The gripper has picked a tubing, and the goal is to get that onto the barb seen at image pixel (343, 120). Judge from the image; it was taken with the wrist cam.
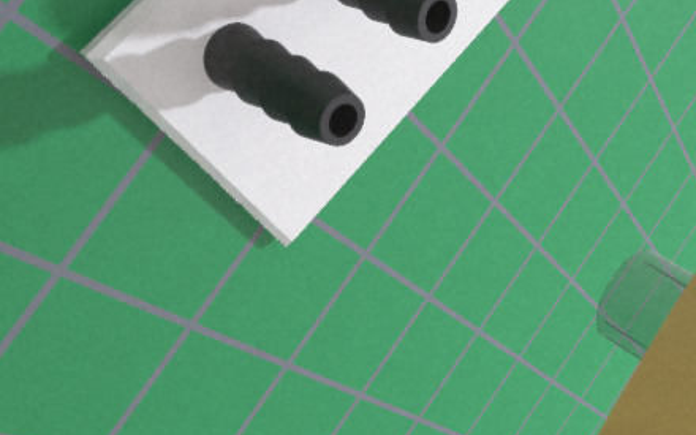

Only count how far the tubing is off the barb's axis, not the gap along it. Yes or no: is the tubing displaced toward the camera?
No
